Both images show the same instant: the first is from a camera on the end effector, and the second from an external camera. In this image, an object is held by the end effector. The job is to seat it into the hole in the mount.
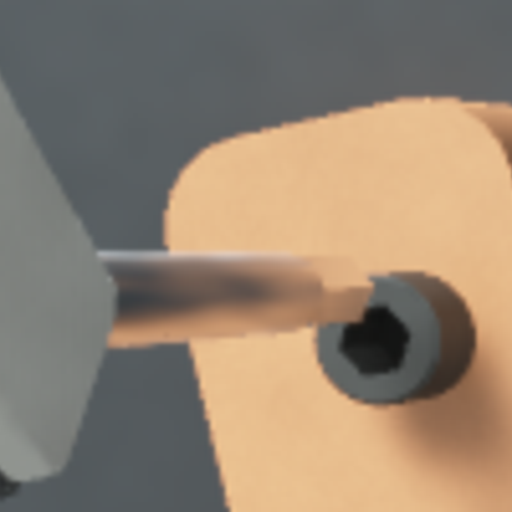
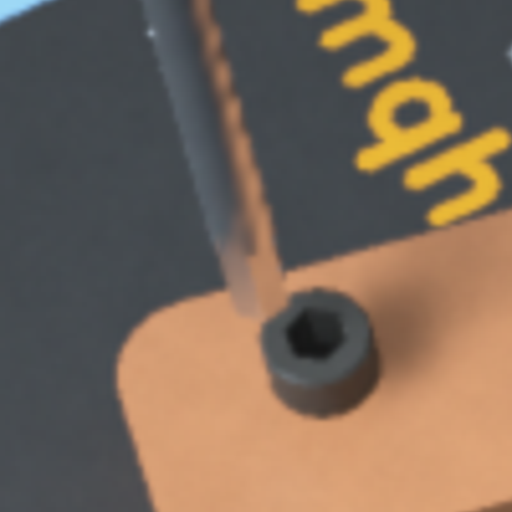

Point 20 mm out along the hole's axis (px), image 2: (286, 221)

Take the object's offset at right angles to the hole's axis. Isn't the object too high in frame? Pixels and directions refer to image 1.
Yes

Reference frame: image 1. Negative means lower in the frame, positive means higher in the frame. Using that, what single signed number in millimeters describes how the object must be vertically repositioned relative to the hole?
-4 mm
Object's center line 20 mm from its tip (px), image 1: (223, 296)
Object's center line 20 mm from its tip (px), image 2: (222, 163)
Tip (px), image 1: (338, 290)
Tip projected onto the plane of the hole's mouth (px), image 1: (378, 287)

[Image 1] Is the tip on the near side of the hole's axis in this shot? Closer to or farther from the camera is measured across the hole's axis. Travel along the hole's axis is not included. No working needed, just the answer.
Yes

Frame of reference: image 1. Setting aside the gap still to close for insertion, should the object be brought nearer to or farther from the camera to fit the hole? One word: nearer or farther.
farther
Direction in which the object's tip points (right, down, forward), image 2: [-0.03, 0.51, 0.86]
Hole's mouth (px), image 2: (315, 334)
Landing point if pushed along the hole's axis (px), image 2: (270, 334)
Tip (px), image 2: (260, 299)
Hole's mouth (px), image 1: (374, 340)

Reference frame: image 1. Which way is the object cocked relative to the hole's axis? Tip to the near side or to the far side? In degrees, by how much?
6° to the far side

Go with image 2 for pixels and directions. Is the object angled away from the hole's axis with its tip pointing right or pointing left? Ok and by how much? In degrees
0°
